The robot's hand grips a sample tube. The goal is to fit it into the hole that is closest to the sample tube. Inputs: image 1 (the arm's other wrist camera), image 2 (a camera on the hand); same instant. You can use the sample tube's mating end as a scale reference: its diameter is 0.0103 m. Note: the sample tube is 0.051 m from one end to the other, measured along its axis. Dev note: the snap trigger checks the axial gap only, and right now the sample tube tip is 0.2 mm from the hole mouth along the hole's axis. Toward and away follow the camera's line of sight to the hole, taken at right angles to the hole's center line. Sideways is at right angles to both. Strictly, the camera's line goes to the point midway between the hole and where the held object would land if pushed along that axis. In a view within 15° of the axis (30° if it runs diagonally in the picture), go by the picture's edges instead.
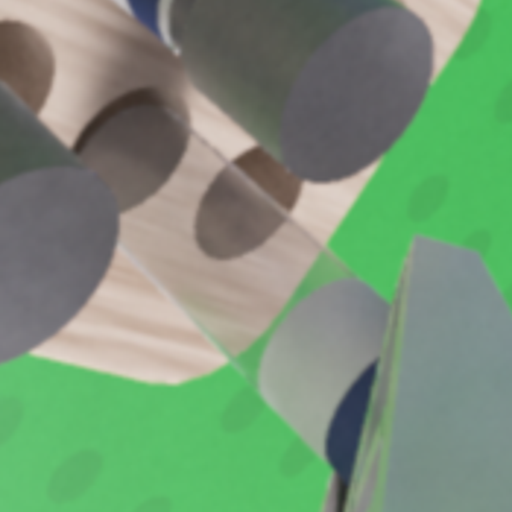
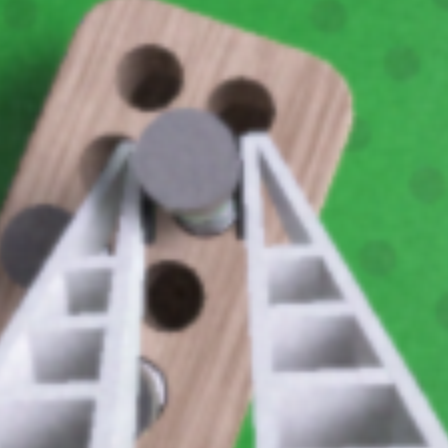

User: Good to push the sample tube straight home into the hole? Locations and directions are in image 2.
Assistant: Yes. It's lined up and straight, so guide it straight in.
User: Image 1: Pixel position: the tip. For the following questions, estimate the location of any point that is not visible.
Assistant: (126, 157)
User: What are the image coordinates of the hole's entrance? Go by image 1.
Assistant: (129, 152)
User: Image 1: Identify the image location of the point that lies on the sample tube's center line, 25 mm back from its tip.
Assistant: (318, 342)
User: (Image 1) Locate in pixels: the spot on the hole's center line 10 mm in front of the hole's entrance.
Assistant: (200, 220)
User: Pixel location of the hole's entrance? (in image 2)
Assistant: (205, 202)
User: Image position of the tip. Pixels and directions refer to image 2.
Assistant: (207, 204)
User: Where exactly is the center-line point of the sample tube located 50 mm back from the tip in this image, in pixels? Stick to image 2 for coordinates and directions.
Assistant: (186, 159)
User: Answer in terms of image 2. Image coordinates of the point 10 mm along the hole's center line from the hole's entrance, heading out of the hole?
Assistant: (201, 195)
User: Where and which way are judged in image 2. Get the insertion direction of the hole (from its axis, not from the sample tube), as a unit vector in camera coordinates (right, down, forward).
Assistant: [0.06, 0.18, 0.98]
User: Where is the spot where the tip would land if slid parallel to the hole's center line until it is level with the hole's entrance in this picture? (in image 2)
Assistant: (207, 204)
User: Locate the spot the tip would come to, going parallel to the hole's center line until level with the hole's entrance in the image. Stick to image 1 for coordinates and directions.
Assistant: (124, 156)
